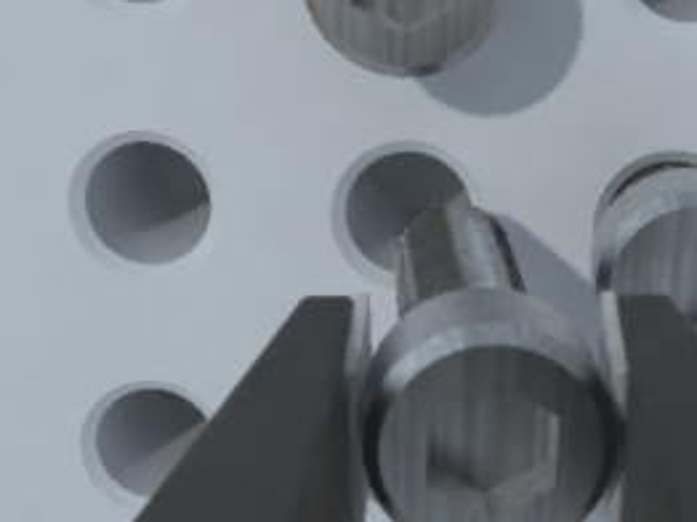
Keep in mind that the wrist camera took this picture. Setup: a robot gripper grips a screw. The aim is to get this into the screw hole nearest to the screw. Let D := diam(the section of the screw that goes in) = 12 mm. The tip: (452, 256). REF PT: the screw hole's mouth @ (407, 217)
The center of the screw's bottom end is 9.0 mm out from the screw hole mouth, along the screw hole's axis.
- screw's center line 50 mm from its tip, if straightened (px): (440, 451)
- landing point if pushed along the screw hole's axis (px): (454, 233)
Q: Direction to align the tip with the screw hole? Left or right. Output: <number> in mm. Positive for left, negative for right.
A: 5
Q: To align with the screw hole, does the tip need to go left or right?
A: left
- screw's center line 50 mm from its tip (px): (490, 444)
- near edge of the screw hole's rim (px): (414, 154)
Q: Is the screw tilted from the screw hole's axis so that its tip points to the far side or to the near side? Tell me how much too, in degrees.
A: far side, 1°
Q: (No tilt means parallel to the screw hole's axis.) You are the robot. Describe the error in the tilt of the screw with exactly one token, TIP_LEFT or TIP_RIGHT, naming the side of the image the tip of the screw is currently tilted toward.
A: TIP_LEFT
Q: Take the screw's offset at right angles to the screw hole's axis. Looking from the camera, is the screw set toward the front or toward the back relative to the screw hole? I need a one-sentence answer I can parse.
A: It is set toward the back.
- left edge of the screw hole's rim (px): (344, 209)
